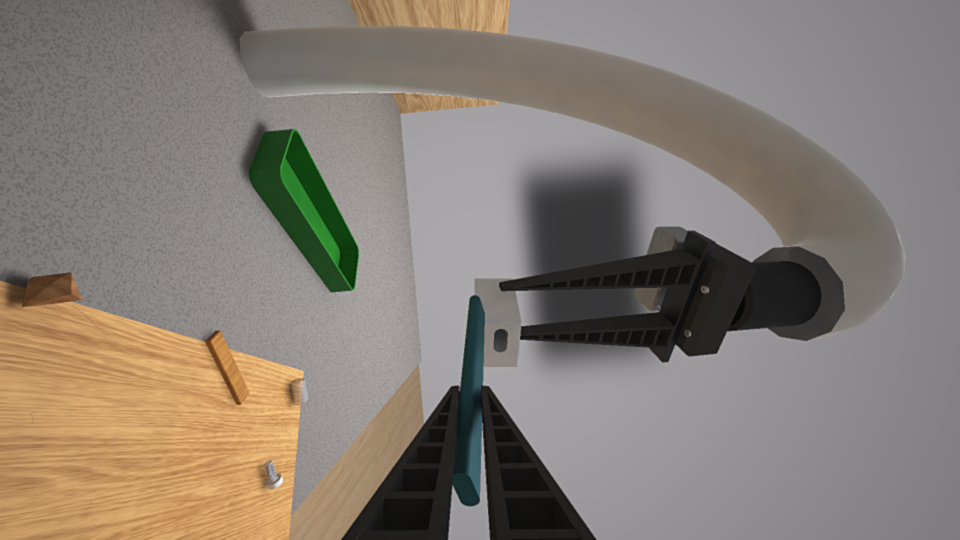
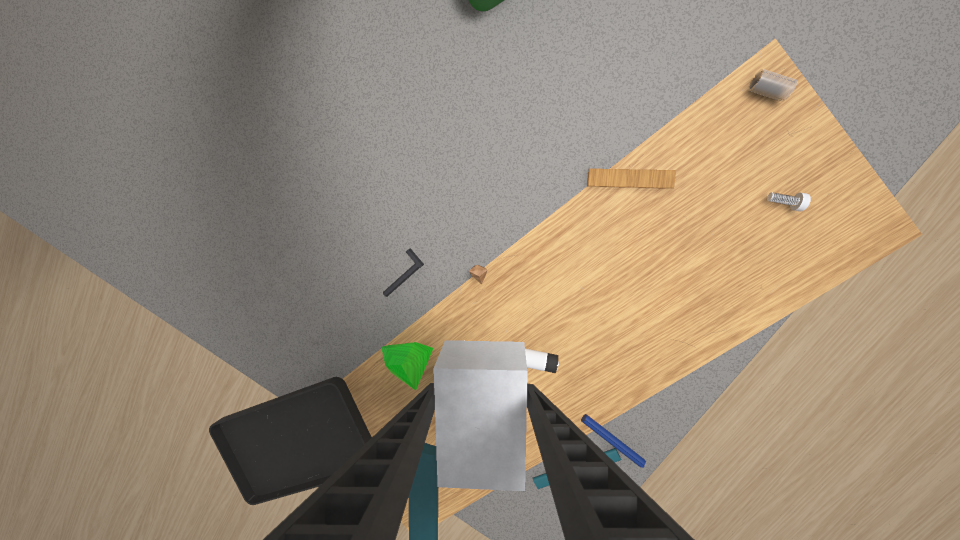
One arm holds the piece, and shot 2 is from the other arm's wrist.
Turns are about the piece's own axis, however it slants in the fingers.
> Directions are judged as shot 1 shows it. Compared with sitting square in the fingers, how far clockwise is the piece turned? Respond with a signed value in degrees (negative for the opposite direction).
-17
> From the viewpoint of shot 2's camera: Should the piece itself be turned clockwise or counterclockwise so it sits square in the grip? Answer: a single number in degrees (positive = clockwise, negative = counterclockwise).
-17
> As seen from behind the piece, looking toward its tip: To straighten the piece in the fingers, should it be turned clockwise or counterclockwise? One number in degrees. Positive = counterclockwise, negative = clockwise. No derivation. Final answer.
-17
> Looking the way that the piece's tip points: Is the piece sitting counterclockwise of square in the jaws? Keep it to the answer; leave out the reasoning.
yes
